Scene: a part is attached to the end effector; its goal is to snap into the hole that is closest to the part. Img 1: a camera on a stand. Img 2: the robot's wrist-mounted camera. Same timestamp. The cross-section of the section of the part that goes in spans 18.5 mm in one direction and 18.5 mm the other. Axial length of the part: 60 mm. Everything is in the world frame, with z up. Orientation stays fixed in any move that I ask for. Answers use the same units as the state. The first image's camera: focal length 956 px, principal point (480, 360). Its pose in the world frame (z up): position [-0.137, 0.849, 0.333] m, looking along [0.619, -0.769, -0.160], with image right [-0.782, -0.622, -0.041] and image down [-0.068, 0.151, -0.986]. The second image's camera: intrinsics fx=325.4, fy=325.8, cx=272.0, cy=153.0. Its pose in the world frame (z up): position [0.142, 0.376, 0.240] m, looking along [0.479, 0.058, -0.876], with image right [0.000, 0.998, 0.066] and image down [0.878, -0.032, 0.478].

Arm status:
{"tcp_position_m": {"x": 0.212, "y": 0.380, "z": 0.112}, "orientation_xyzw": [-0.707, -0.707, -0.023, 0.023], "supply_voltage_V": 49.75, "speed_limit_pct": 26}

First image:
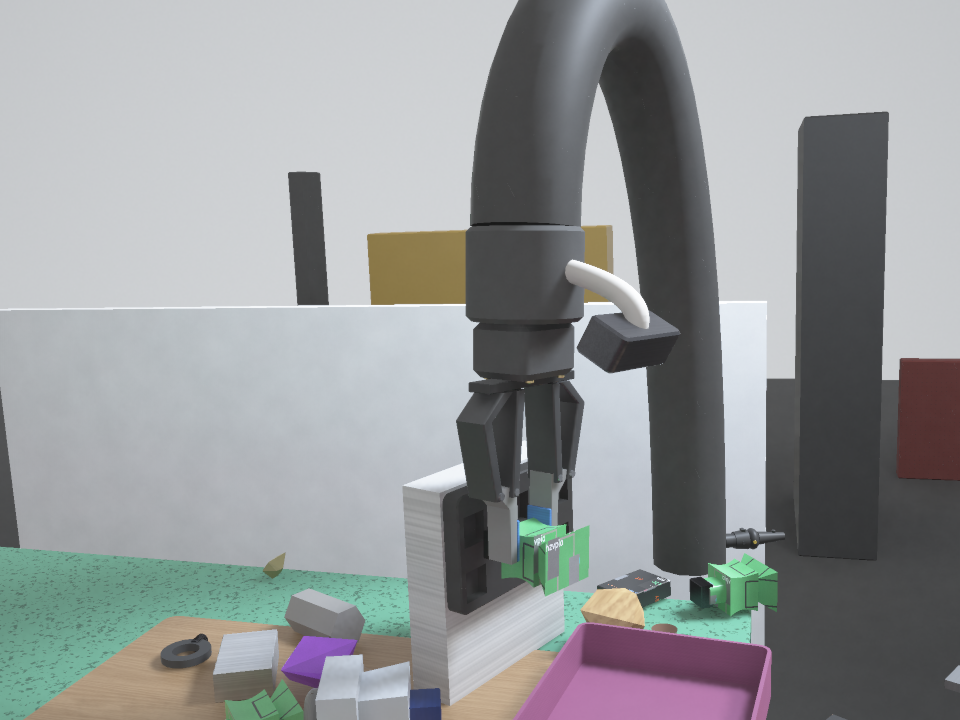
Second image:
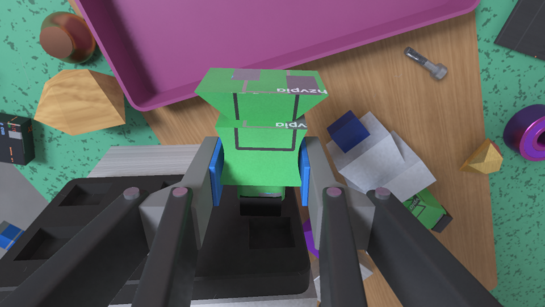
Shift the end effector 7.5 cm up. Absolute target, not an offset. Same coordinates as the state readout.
{"x": 0.212, "y": 0.380, "z": 0.187}
